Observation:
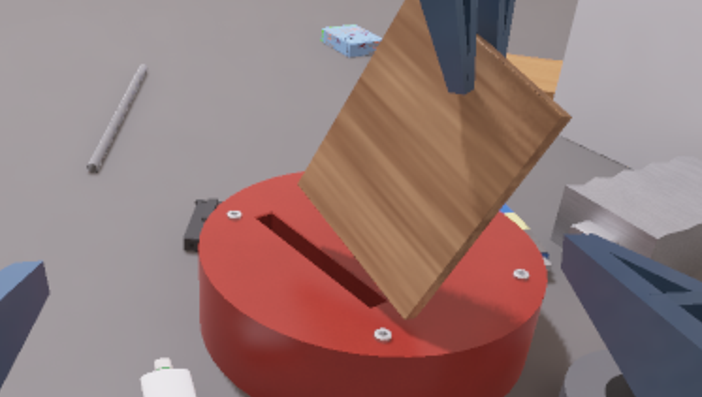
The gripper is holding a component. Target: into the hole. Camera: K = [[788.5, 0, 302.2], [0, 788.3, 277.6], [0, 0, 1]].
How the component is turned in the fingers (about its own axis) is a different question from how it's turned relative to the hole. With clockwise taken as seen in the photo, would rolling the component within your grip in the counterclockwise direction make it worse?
No

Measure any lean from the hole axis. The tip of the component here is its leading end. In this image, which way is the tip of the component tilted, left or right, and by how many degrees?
Left, 24 degrees

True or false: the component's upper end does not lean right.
false

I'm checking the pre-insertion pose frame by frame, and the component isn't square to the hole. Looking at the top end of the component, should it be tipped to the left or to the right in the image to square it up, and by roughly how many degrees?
To the left, about 24°

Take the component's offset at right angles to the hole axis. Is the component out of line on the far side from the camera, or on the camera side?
On the camera side, 11 mm.

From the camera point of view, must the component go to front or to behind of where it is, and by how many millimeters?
To behind, 11 mm

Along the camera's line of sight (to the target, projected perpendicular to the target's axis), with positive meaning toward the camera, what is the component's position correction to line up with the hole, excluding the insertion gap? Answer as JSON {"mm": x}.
{"mm": -11}

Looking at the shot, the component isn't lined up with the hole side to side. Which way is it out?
Right

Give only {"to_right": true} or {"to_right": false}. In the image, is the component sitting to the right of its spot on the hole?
{"to_right": true}

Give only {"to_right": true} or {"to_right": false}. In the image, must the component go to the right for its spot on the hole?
{"to_right": false}
